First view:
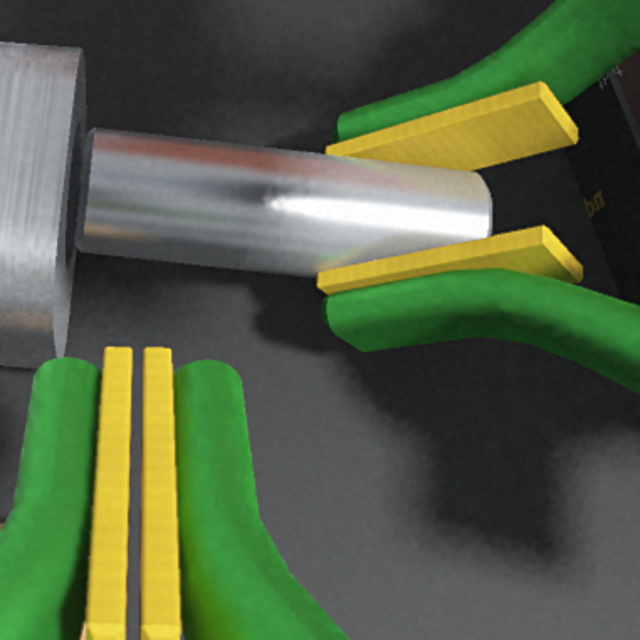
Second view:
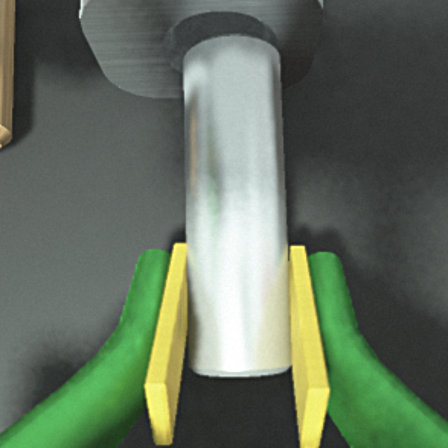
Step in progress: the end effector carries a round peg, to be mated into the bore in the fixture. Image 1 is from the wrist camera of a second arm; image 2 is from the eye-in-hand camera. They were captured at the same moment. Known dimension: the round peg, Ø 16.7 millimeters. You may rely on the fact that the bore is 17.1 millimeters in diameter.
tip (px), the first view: [80, 189]
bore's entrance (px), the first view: [73, 197]
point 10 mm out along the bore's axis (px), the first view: [148, 203]
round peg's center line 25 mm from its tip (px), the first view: [263, 210]
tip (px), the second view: [231, 57]
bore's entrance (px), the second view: [220, 49]
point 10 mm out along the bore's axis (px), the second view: [221, 102]
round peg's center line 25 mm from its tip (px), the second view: [235, 196]
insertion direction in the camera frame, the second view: [-0.02, -0.98, 0.20]
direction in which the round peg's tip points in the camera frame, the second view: [-0.02, -0.99, 0.13]
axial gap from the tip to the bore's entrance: 0.7 mm
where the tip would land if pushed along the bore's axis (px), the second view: [231, 53]
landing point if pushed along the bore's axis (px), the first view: [75, 189]
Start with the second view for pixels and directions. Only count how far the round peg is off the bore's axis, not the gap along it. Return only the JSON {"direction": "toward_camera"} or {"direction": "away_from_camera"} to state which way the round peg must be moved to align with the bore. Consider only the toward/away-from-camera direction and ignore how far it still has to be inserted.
{"direction": "toward_camera"}
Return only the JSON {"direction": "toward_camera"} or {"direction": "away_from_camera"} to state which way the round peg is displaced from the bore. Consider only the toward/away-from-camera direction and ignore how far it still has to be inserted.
{"direction": "away_from_camera"}
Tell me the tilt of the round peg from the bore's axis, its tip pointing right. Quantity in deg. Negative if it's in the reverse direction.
0
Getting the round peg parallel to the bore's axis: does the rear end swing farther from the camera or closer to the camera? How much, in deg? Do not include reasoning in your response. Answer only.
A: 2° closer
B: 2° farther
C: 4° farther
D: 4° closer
D
